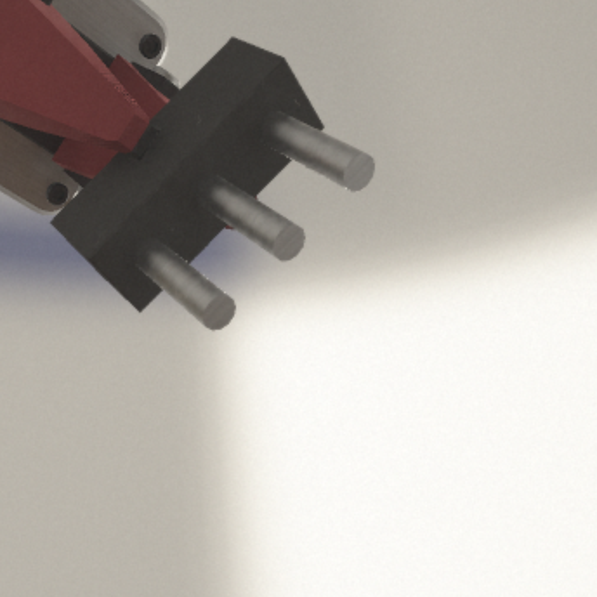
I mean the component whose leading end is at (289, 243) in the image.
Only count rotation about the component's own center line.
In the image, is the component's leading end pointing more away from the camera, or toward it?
toward
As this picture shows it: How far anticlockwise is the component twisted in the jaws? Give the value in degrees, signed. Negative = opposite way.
-14
